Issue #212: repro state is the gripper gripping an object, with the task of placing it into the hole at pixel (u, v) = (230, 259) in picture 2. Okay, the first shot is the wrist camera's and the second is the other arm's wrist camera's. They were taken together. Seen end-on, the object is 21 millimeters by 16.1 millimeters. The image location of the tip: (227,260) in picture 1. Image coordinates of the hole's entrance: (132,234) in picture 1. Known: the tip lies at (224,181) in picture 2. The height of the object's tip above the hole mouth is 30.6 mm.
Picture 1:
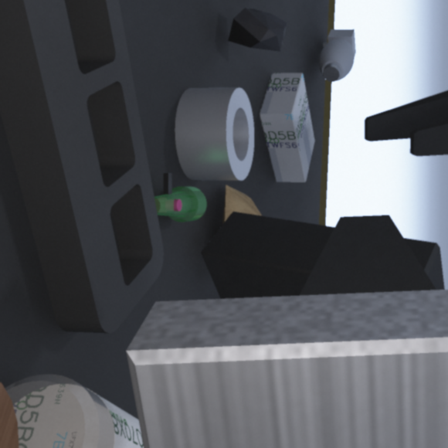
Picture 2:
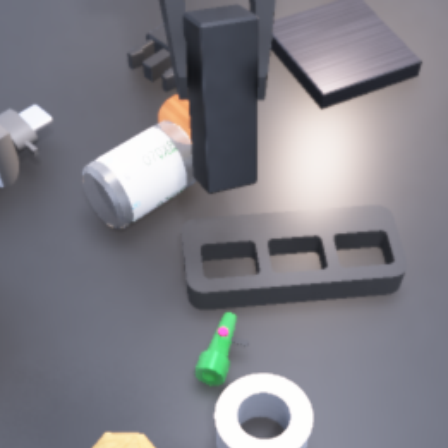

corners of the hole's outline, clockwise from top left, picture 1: (108,208), (139,181), (153,256), (125,289)
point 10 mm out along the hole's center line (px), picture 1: (167,234)
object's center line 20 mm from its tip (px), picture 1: (295,272)
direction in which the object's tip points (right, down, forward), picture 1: [-0.92, -0.13, 0.37]
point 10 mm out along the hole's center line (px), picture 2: (230,242)
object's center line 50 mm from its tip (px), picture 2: (220,34)
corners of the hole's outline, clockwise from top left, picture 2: (199,244), (254,240), (260,274), (204,279)
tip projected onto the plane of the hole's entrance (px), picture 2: (224,238)
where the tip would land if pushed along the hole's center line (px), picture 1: (114,257)

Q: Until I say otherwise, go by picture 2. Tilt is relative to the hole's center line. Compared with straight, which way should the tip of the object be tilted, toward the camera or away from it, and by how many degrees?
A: Away from the camera, 16.5°

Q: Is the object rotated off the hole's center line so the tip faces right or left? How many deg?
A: right, 2.0°

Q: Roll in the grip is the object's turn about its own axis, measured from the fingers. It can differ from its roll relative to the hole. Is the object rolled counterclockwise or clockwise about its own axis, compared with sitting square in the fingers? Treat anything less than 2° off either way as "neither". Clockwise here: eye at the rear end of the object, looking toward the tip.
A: counterclockwise

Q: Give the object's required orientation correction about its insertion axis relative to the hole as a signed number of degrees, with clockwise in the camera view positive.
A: 17.1°

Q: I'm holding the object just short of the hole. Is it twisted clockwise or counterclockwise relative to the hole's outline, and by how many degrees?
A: Counterclockwise, 17.1 degrees.

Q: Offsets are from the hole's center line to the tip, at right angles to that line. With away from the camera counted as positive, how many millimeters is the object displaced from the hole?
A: 11.7 mm

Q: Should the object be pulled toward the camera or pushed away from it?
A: pulled
